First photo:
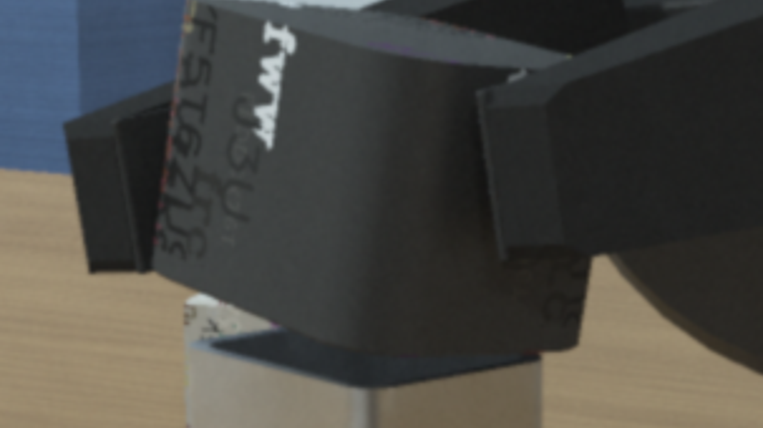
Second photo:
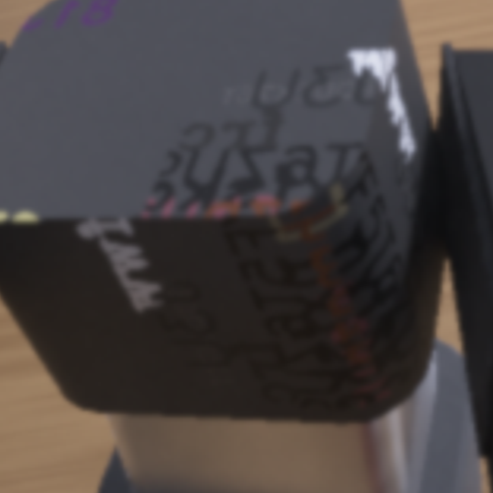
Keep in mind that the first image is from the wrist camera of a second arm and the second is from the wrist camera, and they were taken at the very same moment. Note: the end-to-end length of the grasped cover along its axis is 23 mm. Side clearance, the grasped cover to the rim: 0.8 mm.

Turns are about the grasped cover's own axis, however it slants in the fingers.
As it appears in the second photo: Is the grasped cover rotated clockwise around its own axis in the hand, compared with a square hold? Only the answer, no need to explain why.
Yes

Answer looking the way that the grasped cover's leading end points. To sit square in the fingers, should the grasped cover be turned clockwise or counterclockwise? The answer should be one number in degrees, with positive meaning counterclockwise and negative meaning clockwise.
12

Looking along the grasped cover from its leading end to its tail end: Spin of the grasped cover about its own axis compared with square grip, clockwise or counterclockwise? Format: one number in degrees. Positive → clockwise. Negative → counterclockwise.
-12

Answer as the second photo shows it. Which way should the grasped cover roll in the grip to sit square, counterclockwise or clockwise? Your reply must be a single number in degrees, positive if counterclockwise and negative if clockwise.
12
